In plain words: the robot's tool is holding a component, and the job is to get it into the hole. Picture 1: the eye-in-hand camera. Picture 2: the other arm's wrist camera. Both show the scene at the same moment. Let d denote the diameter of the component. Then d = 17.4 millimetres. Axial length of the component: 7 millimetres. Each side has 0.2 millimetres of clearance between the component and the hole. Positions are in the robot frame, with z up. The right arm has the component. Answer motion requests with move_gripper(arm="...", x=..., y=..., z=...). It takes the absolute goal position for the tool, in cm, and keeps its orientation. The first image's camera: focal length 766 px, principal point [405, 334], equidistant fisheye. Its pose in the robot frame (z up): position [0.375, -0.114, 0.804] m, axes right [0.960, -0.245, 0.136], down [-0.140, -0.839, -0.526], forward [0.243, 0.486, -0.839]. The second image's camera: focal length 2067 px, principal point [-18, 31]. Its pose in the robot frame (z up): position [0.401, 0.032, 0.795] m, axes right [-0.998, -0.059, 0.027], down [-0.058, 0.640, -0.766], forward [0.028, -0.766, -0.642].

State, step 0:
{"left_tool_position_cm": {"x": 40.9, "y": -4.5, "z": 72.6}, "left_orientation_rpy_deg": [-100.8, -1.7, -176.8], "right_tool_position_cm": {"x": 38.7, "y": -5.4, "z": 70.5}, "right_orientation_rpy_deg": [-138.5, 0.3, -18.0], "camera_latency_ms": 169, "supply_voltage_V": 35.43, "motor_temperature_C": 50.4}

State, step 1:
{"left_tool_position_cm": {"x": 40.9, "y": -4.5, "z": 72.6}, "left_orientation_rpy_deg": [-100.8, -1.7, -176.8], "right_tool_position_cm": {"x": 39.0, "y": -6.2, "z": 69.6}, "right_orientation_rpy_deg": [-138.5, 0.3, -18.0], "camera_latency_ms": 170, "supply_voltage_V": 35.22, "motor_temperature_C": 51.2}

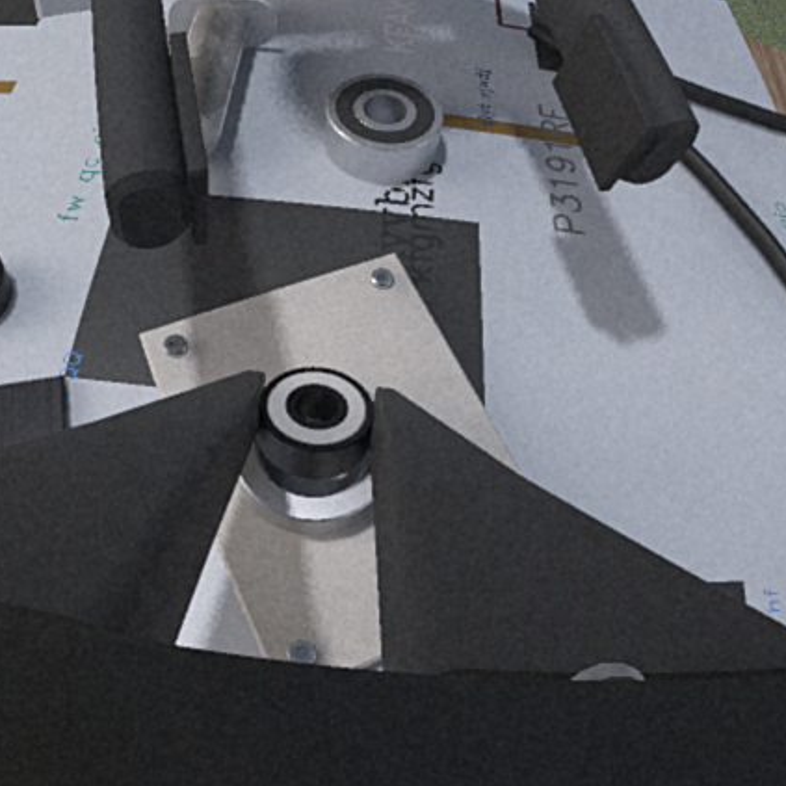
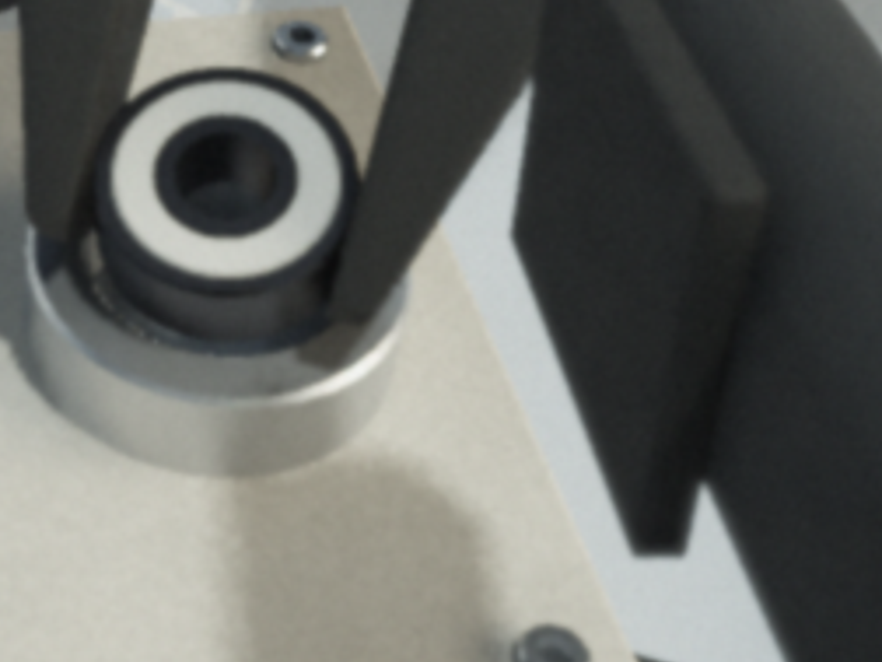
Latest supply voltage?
35.22 V
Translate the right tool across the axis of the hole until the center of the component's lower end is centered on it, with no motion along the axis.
move_gripper(arm="right", x=39.0, y=-6.2, z=69.6)
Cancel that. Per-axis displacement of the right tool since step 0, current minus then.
{"x": 0.3, "y": -0.8, "z": -0.9}
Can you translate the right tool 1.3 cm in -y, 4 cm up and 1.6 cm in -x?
move_gripper(arm="right", x=37.4, y=-7.5, z=73.6)
